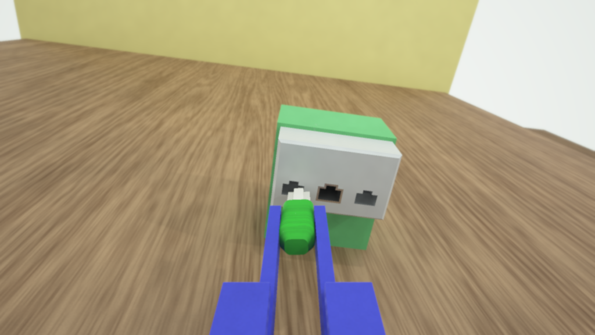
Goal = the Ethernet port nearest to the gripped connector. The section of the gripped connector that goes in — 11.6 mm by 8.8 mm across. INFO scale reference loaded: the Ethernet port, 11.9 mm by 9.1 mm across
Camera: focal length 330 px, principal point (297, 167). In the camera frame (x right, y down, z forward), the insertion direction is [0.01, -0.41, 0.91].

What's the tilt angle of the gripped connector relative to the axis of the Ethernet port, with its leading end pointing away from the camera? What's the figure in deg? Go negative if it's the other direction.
5
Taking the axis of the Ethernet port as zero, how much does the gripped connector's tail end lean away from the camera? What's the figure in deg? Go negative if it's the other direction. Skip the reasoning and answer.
-5
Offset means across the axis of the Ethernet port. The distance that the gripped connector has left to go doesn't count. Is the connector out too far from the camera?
Yes
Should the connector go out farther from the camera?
No
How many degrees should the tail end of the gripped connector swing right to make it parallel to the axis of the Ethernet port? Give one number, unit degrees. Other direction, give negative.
1
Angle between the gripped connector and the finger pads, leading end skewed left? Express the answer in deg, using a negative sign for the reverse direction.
-2
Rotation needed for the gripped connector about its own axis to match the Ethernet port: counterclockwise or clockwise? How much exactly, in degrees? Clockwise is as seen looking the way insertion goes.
11° clockwise
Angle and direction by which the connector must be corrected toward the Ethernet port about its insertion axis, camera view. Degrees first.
11° clockwise
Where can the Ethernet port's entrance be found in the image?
(292, 190)
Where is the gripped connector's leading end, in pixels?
(299, 197)
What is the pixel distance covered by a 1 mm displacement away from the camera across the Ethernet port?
1.6
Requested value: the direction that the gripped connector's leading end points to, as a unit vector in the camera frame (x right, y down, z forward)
[0.03, -0.33, 0.94]
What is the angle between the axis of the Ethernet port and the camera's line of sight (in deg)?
28
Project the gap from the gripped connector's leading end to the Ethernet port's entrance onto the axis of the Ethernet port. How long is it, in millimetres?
3.0 mm
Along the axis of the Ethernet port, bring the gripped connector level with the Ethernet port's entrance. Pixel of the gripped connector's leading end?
(299, 194)
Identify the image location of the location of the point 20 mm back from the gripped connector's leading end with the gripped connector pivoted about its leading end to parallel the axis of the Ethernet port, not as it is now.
(299, 217)
